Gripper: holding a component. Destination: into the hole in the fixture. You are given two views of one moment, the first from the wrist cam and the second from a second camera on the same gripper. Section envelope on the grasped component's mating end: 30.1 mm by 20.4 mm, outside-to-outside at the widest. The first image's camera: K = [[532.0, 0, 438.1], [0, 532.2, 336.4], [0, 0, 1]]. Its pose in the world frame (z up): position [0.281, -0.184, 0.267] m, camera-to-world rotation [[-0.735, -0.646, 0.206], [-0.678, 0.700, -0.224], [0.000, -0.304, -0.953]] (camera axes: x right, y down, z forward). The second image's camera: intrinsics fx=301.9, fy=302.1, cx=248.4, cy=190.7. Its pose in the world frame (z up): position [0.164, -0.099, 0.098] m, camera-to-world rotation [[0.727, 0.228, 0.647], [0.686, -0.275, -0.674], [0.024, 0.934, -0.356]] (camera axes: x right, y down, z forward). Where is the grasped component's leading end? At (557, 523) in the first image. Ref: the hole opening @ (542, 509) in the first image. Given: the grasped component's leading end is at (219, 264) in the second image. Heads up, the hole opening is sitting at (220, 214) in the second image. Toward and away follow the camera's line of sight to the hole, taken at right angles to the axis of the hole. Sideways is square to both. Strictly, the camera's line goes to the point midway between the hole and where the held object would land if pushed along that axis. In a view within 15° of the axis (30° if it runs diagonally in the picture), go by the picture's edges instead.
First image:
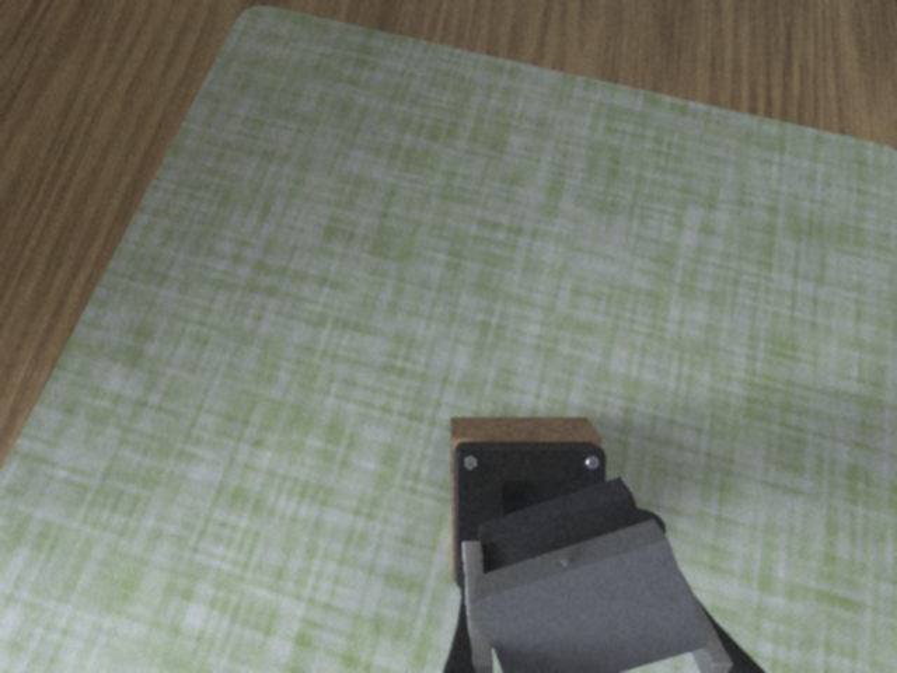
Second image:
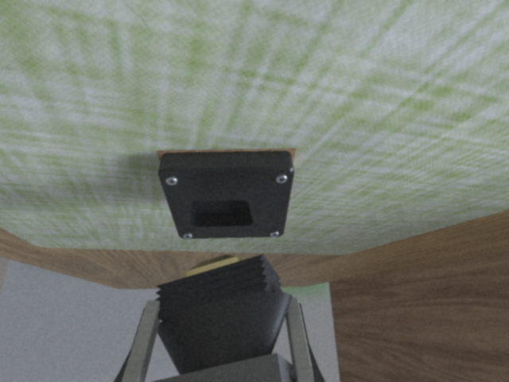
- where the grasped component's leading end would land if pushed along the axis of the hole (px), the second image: (220, 218)
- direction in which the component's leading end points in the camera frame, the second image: [-0.11, -0.73, 0.68]

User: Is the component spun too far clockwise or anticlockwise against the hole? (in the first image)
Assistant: anticlockwise

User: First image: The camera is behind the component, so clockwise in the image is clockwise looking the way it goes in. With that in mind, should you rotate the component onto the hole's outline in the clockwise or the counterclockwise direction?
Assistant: Rotate it in the clockwise direction.
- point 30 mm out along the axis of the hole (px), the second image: (218, 272)
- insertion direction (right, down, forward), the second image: [-0.03, -0.77, 0.64]
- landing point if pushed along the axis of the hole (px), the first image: (542, 499)
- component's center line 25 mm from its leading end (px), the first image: (569, 560)

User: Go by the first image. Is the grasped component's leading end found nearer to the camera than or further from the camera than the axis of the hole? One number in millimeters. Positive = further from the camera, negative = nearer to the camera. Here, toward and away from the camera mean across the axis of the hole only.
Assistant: -3.1

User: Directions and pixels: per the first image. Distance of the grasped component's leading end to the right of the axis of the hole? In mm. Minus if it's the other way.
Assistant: 2.0

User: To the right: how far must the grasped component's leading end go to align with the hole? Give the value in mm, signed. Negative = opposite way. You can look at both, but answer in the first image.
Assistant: -2.0
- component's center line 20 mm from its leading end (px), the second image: (221, 308)
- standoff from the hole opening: 24.3 mm

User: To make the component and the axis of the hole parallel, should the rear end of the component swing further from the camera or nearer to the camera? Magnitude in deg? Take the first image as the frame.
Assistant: 0.5 degrees nearer

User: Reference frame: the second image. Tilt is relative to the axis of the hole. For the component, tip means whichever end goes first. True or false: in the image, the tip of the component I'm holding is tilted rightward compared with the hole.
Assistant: False

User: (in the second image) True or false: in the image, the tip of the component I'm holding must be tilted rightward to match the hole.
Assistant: True

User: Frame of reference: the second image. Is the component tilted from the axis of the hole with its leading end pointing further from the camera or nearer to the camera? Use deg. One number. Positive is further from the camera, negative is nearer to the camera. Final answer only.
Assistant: 3.9

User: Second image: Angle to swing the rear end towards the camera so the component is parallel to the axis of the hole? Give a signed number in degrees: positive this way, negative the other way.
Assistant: -3.9

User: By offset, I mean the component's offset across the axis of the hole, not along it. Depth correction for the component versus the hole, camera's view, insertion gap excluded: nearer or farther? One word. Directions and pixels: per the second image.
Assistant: nearer

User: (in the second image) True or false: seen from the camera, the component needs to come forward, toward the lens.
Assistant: True
